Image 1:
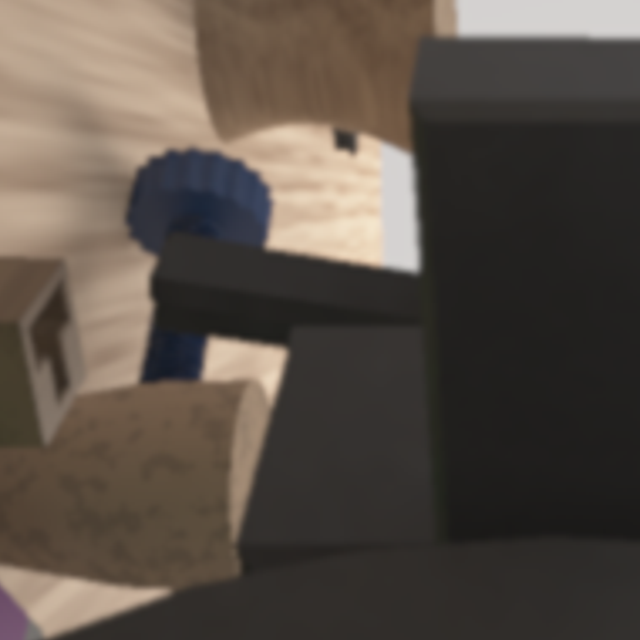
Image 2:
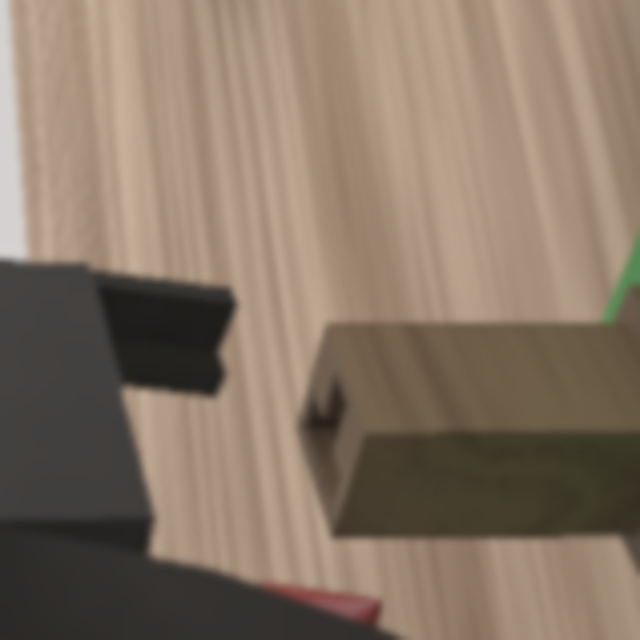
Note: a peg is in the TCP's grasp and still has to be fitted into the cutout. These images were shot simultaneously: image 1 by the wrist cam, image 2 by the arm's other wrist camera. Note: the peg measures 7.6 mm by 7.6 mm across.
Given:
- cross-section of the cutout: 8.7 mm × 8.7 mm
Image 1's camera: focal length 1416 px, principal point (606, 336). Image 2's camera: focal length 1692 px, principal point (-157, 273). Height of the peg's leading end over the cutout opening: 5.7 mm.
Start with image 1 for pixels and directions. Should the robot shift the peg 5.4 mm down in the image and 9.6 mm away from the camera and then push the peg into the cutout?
No. That move goes the wrong way. Tilt the peg's back end 9° up in the image and 4° toward the camera, pivoting on its leading end. Turn it 6° clockwise, as seen from its back end. Move the peg 5.4 mm down in the image and 9.6 mm toward the camera. Then push it straight in.
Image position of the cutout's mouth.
(55, 350)
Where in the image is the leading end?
(157, 288)
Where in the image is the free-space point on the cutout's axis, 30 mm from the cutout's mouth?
(418, 350)
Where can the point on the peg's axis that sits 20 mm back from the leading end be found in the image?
(379, 323)
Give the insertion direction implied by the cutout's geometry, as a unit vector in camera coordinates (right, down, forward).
[-1.00, 0.00, -0.04]
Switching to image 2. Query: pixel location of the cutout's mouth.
(328, 429)
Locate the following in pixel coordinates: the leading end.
(224, 333)
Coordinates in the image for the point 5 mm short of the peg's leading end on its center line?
(165, 326)
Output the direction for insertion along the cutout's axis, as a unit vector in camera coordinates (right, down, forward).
[1.00, 0.00, 0.04]
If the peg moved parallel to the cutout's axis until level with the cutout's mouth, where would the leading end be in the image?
(294, 333)
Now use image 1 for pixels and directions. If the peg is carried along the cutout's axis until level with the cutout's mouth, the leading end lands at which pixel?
(93, 288)
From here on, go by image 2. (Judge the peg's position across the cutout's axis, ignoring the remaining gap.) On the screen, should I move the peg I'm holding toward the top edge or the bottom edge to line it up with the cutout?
bottom
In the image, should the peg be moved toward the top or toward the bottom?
Bottom
